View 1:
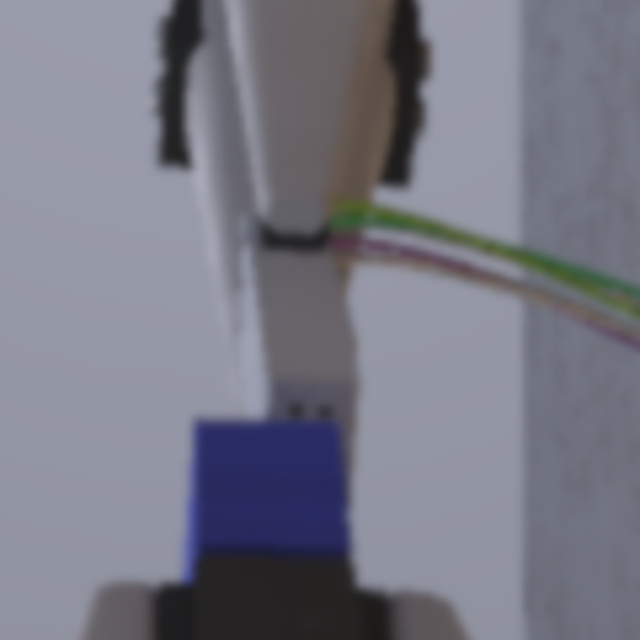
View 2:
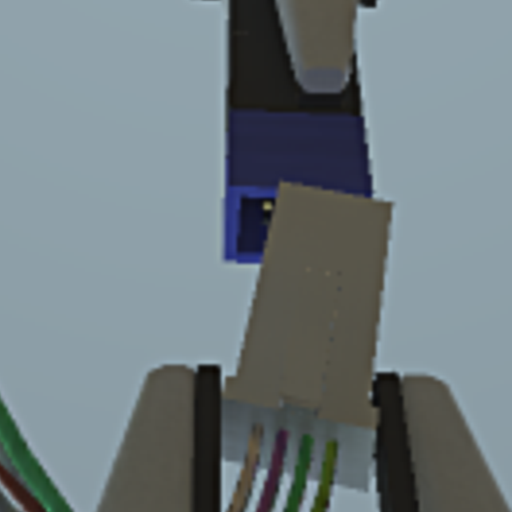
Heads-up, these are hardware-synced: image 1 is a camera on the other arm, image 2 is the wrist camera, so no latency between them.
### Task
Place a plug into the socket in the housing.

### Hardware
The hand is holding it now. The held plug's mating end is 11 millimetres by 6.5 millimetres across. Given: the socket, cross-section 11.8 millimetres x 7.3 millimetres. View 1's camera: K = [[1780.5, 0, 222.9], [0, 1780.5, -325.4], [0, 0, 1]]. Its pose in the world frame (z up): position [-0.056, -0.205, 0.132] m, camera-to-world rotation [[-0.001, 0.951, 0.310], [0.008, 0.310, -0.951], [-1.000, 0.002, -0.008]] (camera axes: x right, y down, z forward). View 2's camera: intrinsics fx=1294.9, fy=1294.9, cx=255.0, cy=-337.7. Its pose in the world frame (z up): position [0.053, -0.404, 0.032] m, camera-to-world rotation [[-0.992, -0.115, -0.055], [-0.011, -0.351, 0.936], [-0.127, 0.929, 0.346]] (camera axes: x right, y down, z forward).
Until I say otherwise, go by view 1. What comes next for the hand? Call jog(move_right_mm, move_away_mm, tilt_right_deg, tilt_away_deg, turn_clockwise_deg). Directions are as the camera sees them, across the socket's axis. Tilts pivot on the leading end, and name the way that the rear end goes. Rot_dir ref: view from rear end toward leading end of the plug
jog(-3.6, 2.8, 2, -11, 0)

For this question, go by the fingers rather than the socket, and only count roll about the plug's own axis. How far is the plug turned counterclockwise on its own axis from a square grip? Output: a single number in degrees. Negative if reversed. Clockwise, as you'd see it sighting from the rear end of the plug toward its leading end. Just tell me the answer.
0
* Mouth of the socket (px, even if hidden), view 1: [259, 505]
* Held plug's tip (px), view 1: [308, 452]
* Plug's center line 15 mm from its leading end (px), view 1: [290, 344]
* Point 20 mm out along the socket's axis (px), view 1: [249, 314]
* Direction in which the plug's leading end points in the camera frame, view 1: [0.04, 0.12, -0.99]
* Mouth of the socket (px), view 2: [297, 227]
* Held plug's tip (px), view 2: [333, 215]
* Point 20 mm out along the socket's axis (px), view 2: [306, 408]
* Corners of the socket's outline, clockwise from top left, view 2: [240, 196], [359, 201], [352, 258], [236, 253]
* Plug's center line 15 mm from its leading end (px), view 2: [311, 343]
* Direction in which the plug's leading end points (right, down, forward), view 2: [0.18, -0.35, 0.92]
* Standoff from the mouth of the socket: 1 mm
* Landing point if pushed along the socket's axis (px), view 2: [332, 203]
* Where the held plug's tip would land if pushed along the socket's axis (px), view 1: [309, 468]

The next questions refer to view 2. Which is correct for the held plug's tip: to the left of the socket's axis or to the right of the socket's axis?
Right

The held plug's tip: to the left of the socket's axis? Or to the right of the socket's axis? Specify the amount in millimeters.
4 mm right
